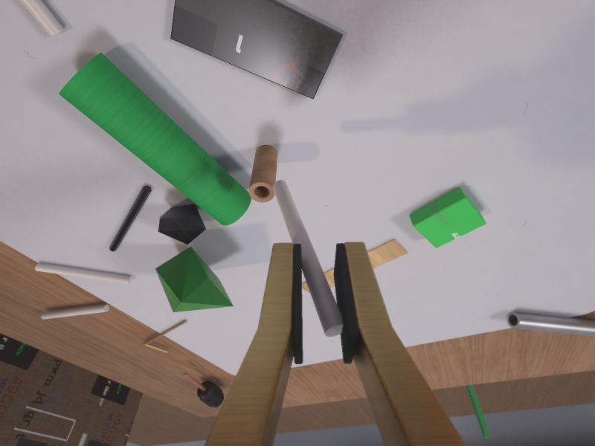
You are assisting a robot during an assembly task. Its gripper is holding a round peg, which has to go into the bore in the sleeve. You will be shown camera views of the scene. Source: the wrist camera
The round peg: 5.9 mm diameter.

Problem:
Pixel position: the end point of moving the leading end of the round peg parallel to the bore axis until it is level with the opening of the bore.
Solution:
[281, 169]
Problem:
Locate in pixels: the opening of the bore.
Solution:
[261, 192]
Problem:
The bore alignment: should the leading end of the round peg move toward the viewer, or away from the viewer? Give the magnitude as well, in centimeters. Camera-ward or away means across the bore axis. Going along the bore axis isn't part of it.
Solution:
Away, 1.4 cm
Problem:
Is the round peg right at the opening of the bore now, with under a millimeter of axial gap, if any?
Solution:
No
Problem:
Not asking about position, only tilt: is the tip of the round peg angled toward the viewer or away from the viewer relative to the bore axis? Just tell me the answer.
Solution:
Away
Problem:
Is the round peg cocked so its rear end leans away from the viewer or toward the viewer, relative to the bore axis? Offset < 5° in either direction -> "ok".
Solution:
ok
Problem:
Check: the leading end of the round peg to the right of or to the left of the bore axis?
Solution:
Right
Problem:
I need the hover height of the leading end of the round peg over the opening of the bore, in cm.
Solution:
1.1 cm
